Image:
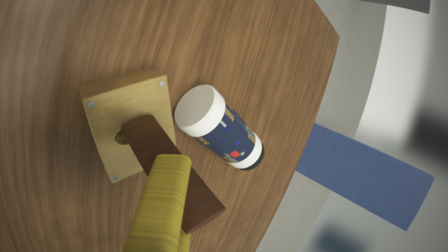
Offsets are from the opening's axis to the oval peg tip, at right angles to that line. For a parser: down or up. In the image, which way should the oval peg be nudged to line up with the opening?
down
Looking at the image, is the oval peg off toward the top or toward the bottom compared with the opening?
It's off toward the top of the image.
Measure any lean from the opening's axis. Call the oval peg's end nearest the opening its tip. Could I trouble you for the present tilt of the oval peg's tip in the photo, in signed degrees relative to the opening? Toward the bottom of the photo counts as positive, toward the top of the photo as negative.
-19°
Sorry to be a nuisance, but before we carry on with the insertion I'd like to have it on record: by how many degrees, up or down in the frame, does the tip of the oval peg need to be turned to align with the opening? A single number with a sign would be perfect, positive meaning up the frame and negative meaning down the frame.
-19°
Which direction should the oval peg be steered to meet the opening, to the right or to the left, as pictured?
It should be steered to the left.
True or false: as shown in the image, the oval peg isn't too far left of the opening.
True
